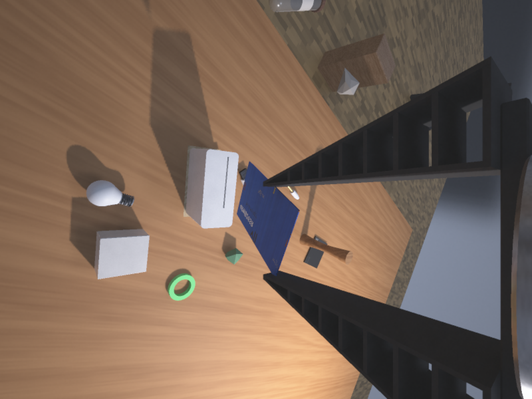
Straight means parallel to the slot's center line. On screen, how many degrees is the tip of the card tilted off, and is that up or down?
18°, up
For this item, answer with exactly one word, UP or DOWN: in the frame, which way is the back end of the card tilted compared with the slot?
DOWN
